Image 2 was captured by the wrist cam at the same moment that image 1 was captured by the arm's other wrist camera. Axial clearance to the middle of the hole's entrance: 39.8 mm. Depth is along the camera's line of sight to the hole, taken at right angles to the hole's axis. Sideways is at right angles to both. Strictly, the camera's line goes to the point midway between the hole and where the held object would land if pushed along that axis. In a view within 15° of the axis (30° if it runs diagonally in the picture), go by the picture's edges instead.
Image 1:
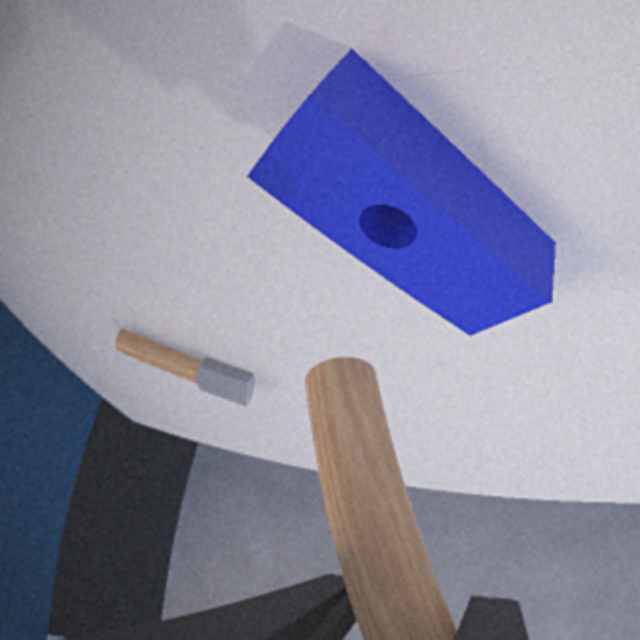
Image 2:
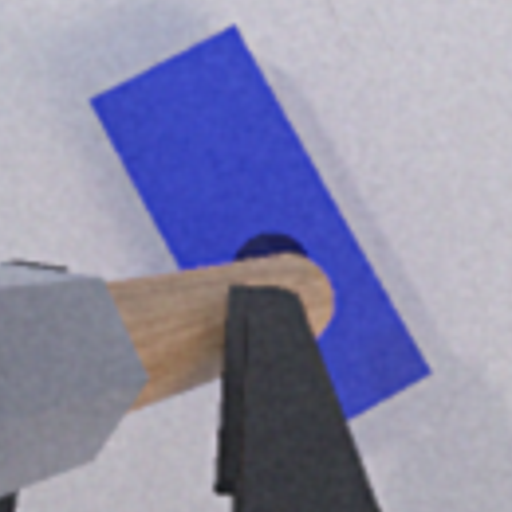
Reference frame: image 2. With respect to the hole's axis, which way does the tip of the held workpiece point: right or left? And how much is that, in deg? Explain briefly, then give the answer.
Tip at (287, 300)
50 mm back along its center line: (120, 345)
If it were straight, that would be at (334, 373)
The difference has a component of 213.2 px left
At about 10.03 px/mm, that's 213.2 / 10.03 = 21.3 mm
Its tail end leans asin(21.3 / 50) = 25° that way, so its tip points right
Answer: 25 degrees right
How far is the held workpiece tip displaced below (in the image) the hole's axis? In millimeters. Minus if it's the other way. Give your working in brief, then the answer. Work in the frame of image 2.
Tip at (287, 300), hole at (271, 269)
Gap along the axis ≈ 39.8 mm
Pushed straight in, it lands at (267, 269)
Its miss has a component of 0.4 px up in the image
Scale that way ≈ 5.12 px/mm
Offset = 0.4 / 5.12 = 0.1 mm
Answer: -0.1
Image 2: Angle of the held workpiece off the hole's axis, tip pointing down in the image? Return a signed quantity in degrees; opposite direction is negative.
3
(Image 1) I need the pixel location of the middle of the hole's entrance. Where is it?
(387, 227)
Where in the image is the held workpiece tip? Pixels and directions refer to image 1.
(340, 379)
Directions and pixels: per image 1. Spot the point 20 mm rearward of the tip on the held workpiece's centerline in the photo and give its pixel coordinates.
(360, 476)
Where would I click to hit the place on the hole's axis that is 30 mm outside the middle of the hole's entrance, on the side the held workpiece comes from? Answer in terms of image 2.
(286, 291)
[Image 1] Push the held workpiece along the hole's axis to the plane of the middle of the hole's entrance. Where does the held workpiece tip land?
(390, 227)
